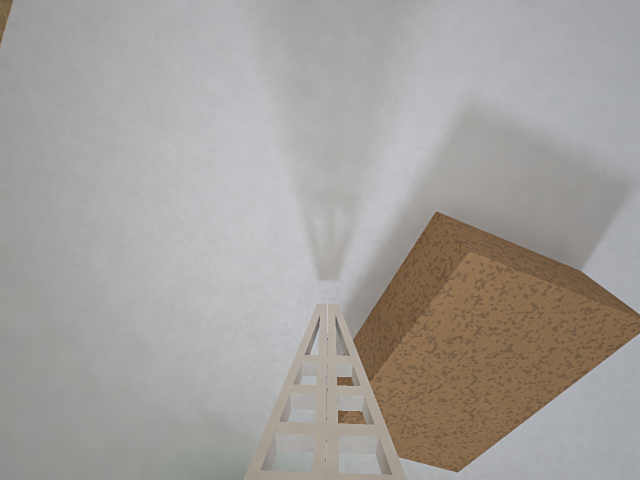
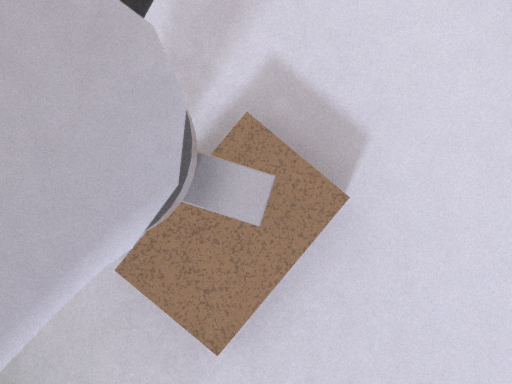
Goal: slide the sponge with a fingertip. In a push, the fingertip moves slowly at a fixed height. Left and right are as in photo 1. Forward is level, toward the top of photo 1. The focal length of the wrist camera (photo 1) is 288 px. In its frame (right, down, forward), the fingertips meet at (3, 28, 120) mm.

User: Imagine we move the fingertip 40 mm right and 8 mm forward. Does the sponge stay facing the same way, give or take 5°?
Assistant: No.

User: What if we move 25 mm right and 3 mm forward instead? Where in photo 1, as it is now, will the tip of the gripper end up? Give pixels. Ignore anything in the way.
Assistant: (388, 304)

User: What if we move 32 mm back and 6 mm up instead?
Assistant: (326, 370)

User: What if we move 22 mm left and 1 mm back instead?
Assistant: (276, 308)

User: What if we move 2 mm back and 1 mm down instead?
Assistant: (327, 310)

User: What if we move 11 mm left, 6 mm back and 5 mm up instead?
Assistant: (301, 327)
